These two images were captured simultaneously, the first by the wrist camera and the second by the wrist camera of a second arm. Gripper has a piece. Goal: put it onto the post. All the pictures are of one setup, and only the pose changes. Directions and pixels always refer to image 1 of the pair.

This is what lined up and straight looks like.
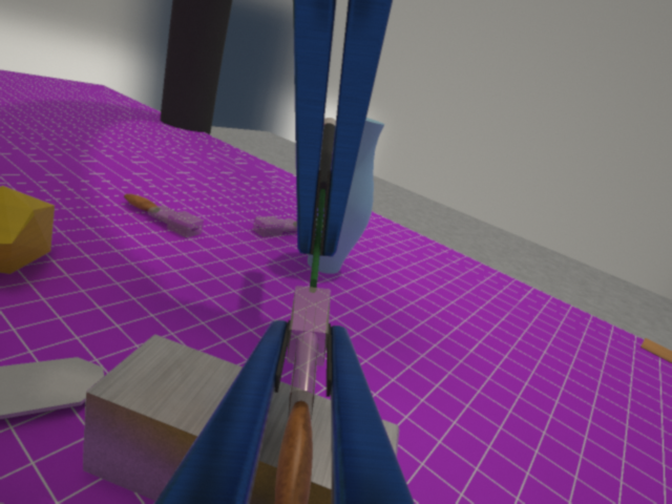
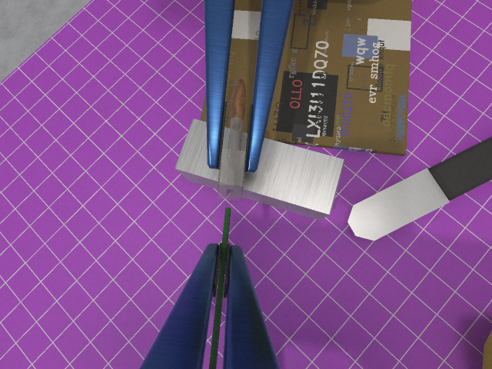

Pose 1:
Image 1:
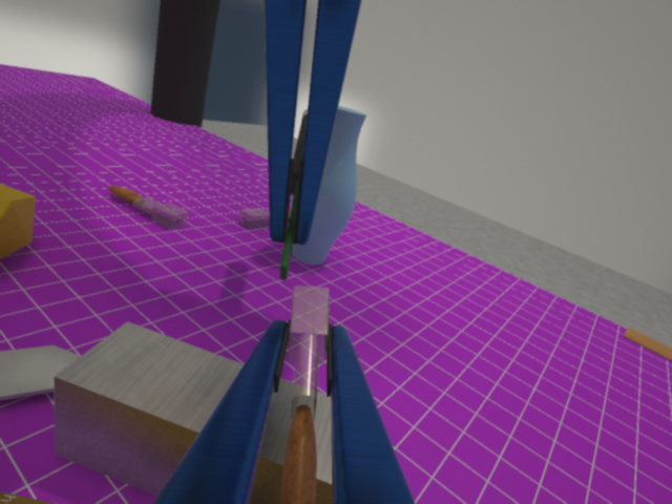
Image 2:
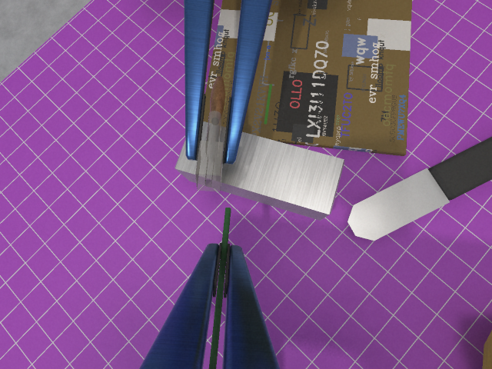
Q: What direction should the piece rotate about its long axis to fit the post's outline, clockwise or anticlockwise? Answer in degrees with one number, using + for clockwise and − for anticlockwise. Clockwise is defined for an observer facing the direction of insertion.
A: 0
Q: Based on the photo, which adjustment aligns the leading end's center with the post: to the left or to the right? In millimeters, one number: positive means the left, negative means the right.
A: 10.2
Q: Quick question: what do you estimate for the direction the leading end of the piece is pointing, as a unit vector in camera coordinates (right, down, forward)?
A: [0.00, -0.67, 0.74]
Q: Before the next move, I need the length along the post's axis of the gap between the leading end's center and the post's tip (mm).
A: 12.4
